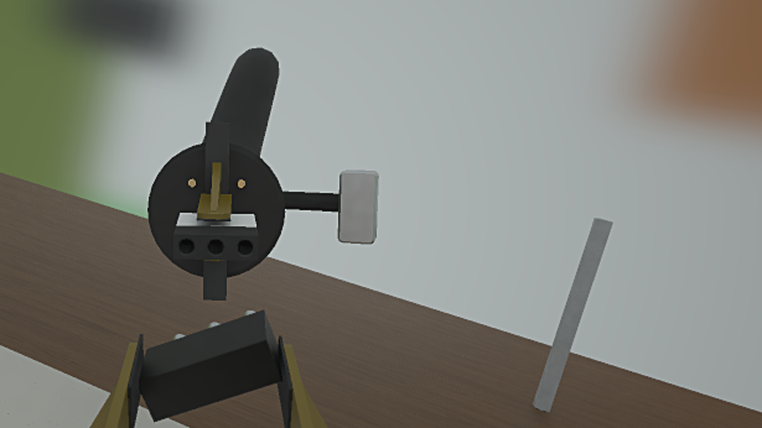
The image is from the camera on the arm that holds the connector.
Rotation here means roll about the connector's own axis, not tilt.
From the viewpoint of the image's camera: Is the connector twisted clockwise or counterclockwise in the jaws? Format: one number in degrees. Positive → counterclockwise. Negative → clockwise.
+21.9
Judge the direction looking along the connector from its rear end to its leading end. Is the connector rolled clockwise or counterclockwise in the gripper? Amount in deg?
21.9° counterclockwise
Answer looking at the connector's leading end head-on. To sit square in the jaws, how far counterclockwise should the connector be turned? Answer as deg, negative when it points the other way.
+21.9
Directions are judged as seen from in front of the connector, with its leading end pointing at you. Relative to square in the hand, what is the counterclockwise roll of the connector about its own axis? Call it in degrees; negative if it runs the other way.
-21.9
